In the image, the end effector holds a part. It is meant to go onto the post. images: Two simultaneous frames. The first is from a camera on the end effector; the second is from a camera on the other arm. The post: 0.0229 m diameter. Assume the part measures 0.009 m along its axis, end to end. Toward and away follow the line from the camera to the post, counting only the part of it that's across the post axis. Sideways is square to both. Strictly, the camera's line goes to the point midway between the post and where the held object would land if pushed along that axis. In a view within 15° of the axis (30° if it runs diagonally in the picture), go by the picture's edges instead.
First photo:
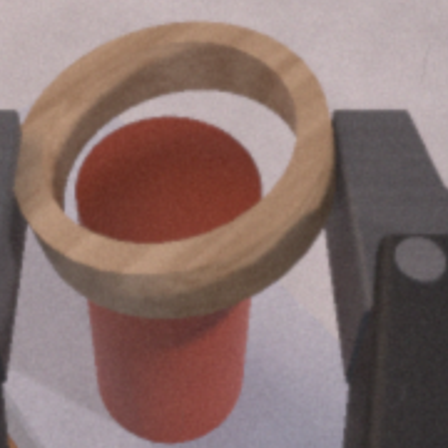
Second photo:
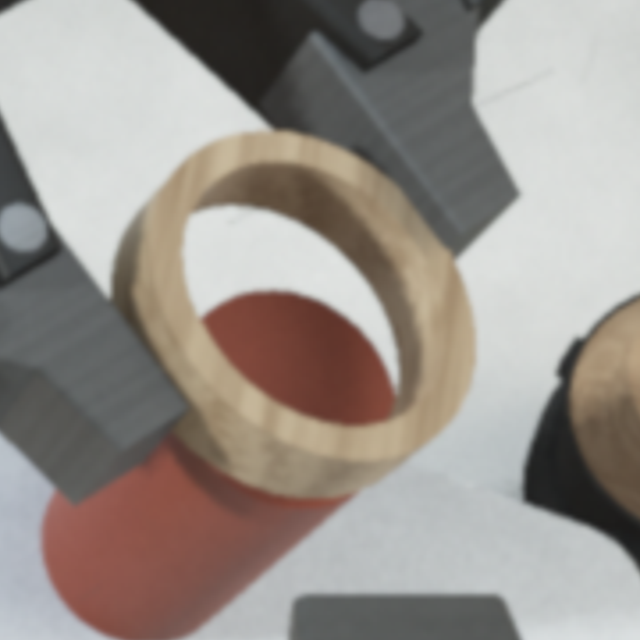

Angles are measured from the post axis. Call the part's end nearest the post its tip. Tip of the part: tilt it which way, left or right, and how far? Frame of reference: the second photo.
2.4° to the right
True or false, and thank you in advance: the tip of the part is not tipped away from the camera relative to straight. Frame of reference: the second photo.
True
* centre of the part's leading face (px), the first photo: (182, 181)
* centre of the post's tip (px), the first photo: (168, 186)
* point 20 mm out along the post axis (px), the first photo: (168, 72)
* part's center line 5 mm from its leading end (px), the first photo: (174, 154)
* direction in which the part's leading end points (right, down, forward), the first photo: [0.20, 0.70, 0.69]
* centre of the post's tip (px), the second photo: (287, 397)
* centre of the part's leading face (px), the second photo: (271, 334)
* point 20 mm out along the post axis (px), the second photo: (366, 317)
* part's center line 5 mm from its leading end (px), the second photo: (298, 309)
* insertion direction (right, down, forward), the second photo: [-0.26, 0.35, 0.90]
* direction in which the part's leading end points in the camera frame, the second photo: [-0.41, 0.44, 0.80]
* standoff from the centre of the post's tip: 0.75 cm
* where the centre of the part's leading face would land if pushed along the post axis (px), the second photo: (244, 363)
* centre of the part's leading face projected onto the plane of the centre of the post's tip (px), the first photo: (182, 220)
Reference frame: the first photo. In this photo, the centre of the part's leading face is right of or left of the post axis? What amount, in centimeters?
right, 0.17 cm
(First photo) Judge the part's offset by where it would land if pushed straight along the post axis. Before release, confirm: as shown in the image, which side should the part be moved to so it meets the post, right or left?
Left
